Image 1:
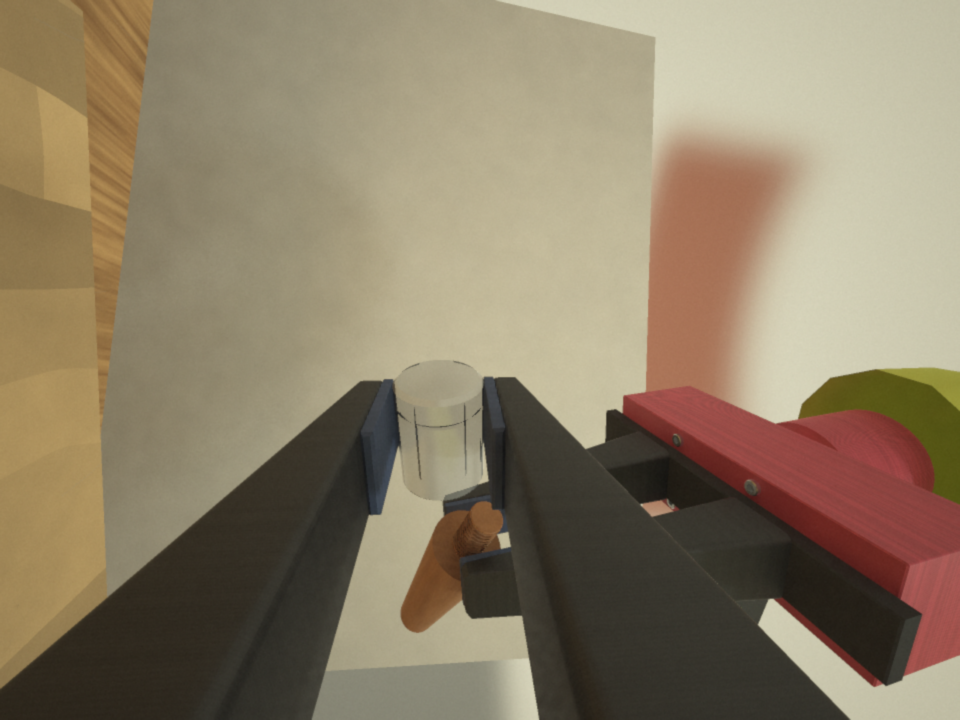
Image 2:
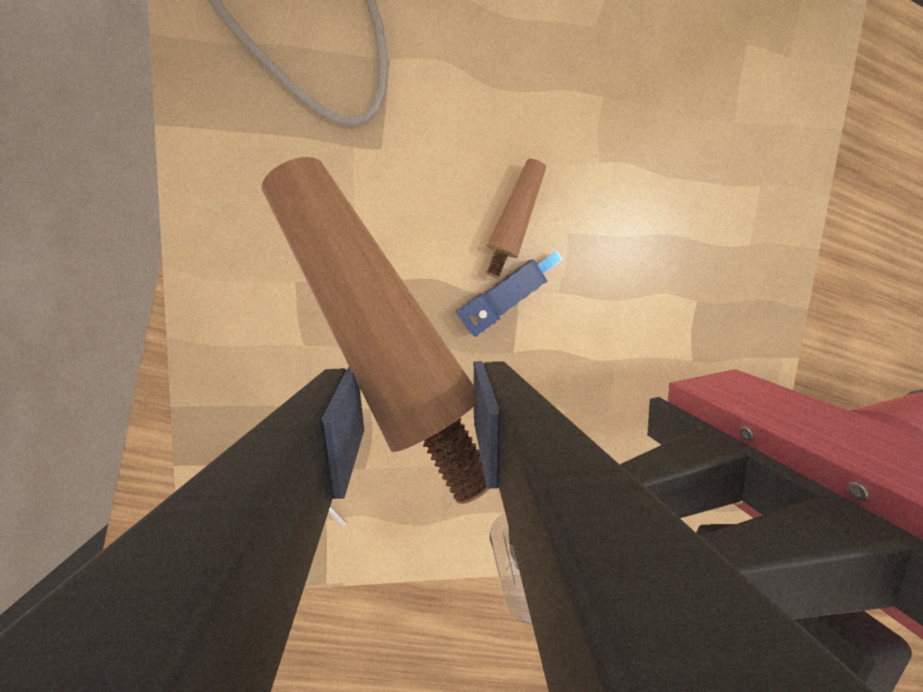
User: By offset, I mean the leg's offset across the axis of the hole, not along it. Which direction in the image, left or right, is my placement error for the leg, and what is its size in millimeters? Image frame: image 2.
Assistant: Left, 8.6 mm
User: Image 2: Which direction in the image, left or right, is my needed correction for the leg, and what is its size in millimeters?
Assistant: Right, 8.6 mm
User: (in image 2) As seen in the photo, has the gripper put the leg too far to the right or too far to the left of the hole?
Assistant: It has put it too far to the left.
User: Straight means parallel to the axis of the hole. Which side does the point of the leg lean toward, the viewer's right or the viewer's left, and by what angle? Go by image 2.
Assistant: The viewer's right, 17°
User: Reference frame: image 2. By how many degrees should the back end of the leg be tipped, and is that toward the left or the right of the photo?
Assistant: 17°, toward the right.
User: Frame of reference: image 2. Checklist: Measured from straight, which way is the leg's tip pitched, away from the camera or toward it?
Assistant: The tip is pitched 17° toward the camera.
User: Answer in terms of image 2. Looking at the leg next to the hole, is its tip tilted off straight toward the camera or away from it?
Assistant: Its tip is tilted off toward the camera.
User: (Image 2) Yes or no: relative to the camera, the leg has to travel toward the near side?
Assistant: No
